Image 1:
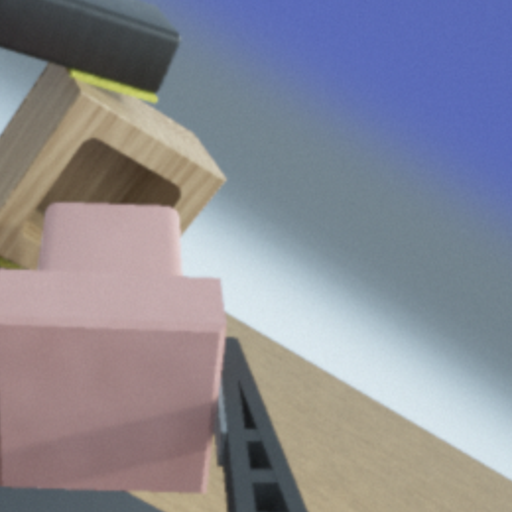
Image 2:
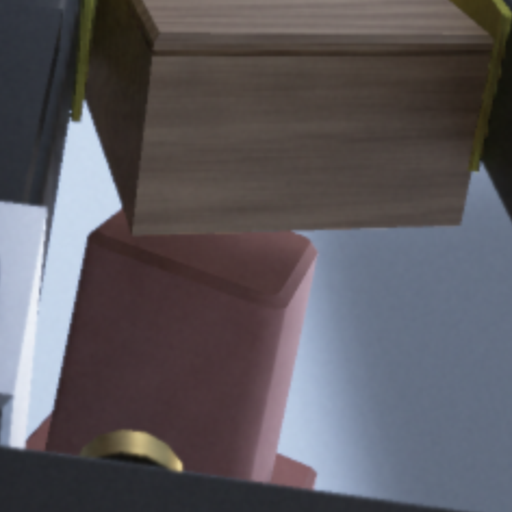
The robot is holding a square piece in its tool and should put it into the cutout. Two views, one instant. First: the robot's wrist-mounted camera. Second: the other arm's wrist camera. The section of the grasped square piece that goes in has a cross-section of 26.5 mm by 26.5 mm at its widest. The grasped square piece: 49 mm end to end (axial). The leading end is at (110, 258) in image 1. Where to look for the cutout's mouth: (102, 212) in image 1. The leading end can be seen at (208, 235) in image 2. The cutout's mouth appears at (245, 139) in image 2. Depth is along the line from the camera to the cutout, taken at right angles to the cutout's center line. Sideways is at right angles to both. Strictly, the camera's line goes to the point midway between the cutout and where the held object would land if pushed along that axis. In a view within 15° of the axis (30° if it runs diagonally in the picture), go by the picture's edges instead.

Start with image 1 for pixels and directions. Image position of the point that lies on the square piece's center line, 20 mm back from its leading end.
(108, 314)
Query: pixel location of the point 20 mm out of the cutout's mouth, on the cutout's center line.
(126, 260)
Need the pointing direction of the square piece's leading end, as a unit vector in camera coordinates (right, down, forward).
[0.01, -0.60, 0.80]
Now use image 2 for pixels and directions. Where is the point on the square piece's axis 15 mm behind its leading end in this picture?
(186, 342)
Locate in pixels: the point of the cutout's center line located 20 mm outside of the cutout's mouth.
(226, 269)
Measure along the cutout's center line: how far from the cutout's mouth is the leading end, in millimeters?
14.5 mm
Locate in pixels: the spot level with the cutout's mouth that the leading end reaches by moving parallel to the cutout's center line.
(221, 139)
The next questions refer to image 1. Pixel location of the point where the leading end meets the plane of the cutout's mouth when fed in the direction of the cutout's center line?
(94, 224)
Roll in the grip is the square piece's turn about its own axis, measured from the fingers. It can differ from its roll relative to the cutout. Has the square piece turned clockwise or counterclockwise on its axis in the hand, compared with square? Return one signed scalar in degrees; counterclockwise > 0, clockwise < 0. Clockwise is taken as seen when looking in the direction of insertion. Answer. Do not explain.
0
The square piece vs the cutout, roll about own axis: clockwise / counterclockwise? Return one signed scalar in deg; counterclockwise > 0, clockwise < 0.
35
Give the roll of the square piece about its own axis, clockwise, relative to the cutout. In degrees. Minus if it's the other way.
-35
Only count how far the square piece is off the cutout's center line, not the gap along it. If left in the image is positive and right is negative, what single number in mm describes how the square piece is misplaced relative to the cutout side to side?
+2.7 mm
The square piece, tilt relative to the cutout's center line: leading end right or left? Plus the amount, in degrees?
Right, 14°
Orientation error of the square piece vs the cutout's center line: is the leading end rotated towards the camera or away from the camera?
Away
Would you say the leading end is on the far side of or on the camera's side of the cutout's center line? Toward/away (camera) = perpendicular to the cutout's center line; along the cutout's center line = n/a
Far side
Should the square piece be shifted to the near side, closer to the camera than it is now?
Yes
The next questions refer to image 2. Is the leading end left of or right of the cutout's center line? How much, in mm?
Left, 3.1 mm
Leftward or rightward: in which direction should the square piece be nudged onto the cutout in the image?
Rightward
